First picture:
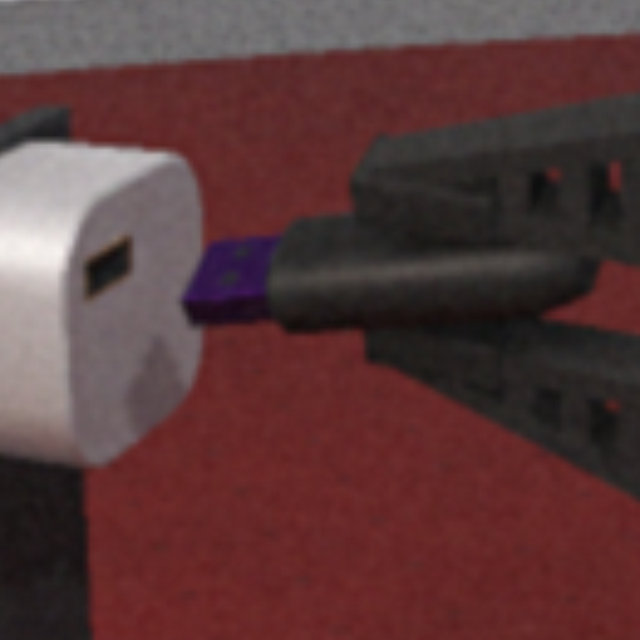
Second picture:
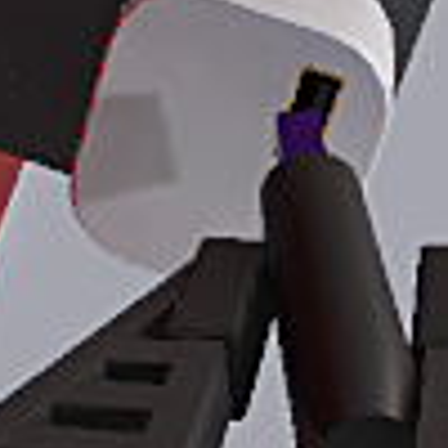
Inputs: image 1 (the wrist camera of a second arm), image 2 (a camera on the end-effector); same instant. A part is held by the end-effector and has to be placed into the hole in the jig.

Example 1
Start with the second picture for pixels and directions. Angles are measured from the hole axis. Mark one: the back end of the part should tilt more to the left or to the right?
left

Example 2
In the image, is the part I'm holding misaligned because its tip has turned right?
No

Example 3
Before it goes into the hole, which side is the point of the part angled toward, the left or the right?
It's angled toward the left.

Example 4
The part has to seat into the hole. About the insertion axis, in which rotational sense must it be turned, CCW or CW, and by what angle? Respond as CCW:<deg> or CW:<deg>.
CW:20.5

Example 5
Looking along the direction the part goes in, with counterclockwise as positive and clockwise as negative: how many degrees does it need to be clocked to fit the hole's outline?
-20.5°

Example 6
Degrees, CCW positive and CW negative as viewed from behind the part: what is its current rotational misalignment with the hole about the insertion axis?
20.5°

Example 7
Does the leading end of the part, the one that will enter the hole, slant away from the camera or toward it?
toward

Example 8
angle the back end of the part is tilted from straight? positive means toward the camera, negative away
-2.9°
